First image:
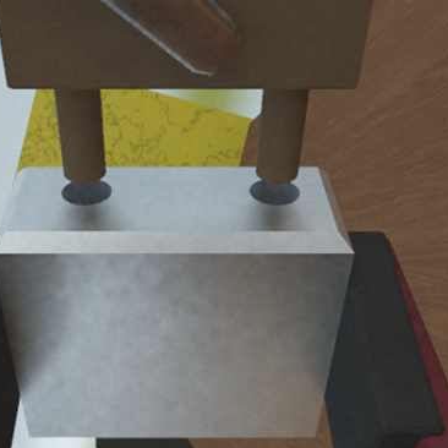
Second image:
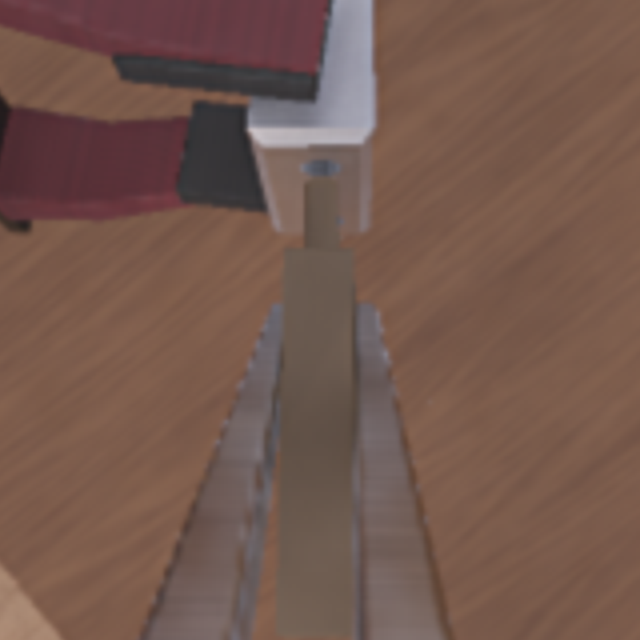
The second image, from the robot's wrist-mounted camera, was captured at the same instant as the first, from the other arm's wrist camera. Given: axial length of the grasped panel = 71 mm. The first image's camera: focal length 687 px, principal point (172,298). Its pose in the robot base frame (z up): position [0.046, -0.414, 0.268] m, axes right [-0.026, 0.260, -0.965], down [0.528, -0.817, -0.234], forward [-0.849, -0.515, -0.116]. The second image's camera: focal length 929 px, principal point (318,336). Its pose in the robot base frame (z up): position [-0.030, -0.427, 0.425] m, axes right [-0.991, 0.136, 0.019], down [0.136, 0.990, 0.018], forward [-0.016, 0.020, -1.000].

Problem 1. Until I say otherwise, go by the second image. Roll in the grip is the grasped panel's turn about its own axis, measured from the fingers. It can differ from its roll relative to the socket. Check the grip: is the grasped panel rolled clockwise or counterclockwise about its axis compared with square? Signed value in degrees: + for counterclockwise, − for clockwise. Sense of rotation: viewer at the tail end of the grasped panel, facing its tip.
0

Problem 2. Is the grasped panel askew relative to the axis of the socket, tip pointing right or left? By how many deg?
0°
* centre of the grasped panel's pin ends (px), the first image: (180,176)
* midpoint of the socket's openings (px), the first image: (180,191)
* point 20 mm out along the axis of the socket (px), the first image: (182,35)
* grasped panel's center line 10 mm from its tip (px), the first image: (181,102)
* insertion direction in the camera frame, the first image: [0.00, 0.76, 0.65]
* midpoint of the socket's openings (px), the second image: (324,196)
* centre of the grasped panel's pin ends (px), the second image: (324,208)
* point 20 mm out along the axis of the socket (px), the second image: (323,305)
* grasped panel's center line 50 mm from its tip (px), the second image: (321,495)
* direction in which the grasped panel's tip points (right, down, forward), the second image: [0.01, -0.97, 0.24]
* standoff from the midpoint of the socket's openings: 2.2 mm
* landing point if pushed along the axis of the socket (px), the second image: (324,196)
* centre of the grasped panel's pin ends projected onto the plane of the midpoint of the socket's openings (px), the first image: (180,191)

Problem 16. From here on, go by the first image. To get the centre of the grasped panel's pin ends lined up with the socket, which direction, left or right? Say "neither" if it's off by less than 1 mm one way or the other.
neither
